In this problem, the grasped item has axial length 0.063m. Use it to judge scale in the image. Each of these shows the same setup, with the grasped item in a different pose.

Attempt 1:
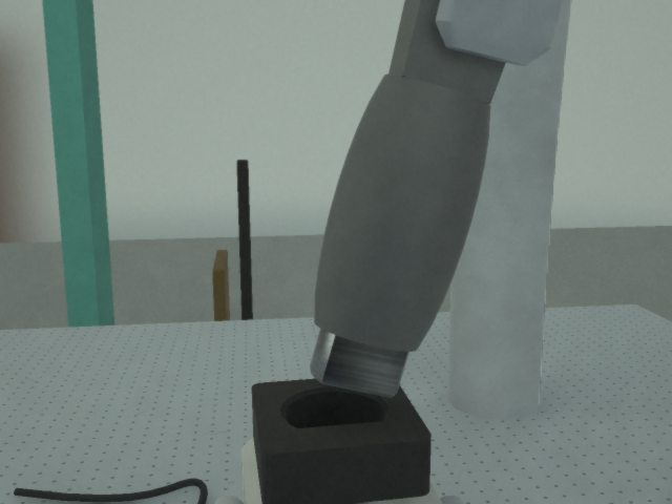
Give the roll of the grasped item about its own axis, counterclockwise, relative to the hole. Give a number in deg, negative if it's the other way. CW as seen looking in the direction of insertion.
0
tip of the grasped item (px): (352, 382)
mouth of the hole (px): (334, 408)

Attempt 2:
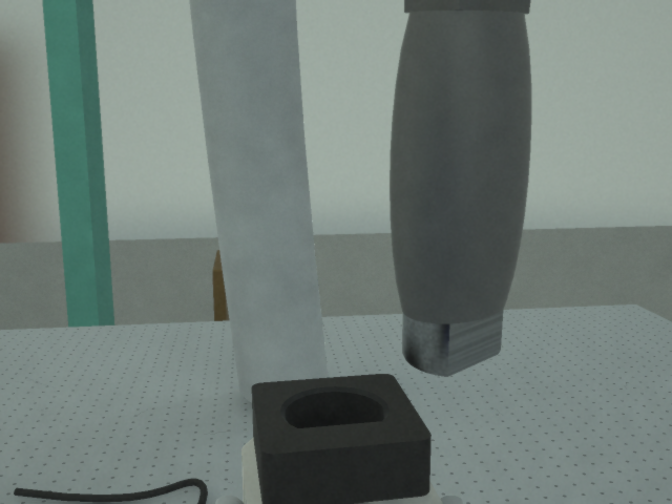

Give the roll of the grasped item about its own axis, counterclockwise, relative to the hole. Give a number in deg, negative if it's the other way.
+31
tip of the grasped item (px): (452, 356)
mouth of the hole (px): (334, 408)

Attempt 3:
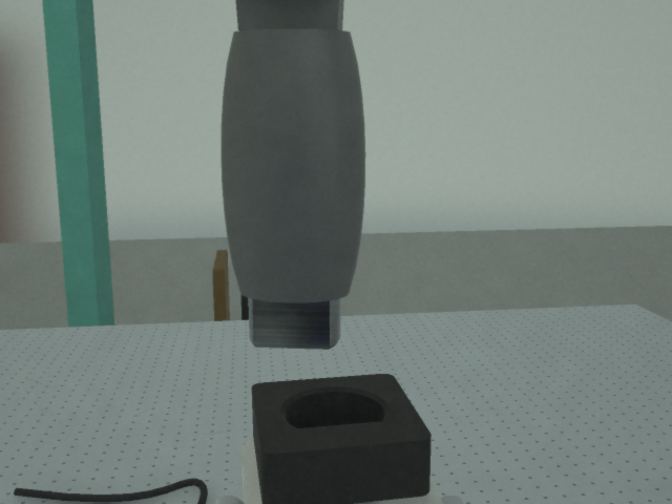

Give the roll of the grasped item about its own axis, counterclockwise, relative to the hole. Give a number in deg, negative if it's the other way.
-15
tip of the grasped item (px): (295, 340)
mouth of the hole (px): (334, 408)

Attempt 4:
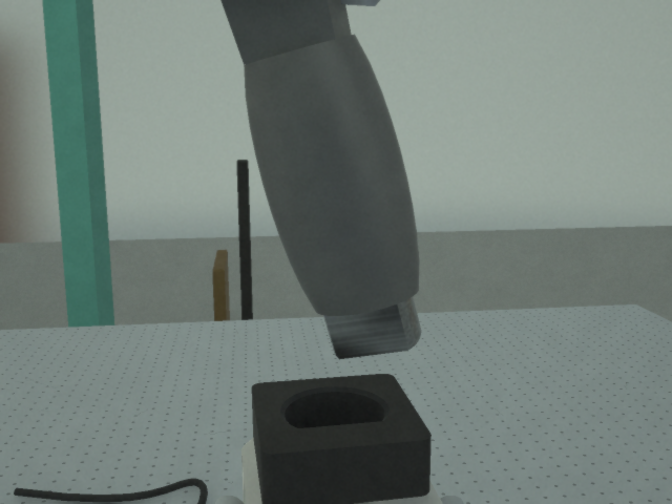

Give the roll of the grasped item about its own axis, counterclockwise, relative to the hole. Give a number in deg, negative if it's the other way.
-26
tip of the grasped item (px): (378, 344)
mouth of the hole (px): (334, 408)

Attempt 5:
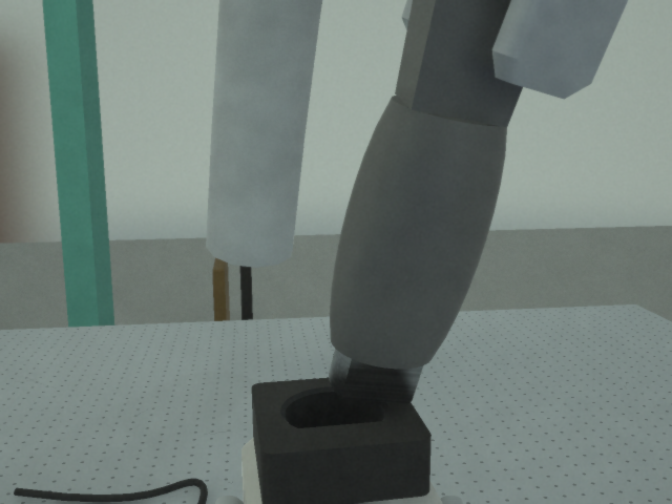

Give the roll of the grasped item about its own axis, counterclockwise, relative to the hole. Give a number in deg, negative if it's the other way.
+2
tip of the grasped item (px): (370, 386)
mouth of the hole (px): (334, 408)

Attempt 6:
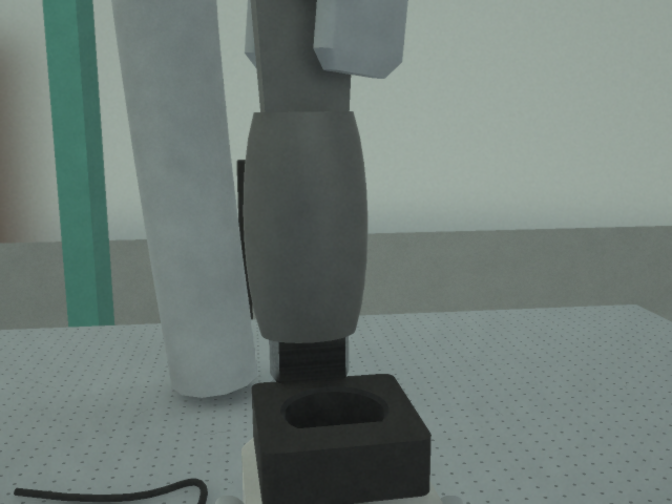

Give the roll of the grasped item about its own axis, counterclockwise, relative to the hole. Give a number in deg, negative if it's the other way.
+1
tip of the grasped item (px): (309, 373)
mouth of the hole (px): (334, 408)

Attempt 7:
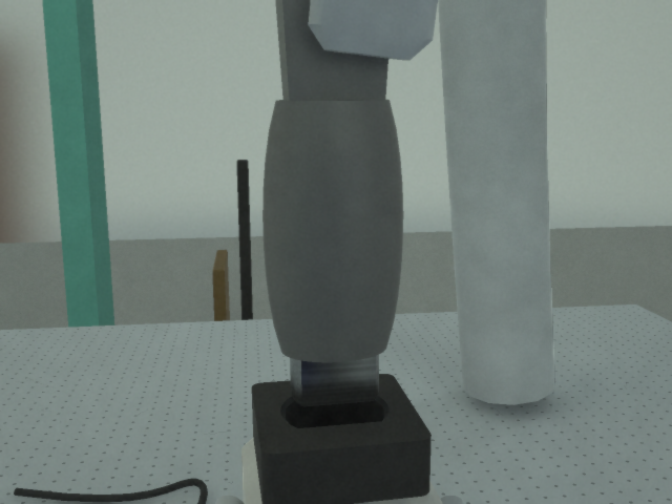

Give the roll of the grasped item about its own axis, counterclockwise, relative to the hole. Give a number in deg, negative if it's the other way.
0
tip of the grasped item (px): (334, 393)
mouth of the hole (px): (334, 408)

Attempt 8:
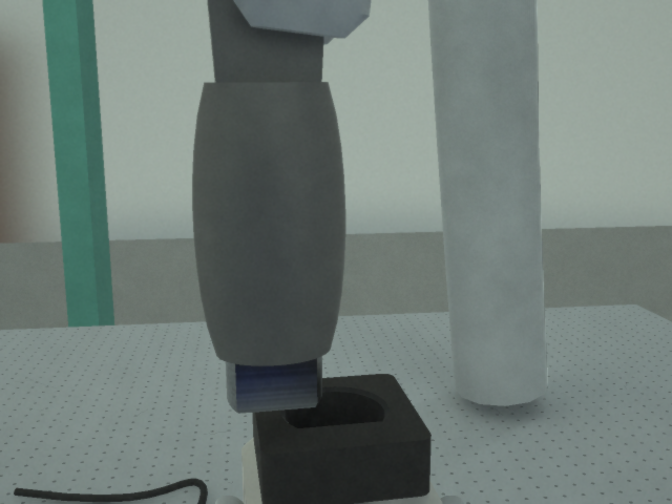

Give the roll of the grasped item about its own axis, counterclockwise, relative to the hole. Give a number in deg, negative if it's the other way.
0
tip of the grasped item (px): (275, 399)
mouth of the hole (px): (334, 408)
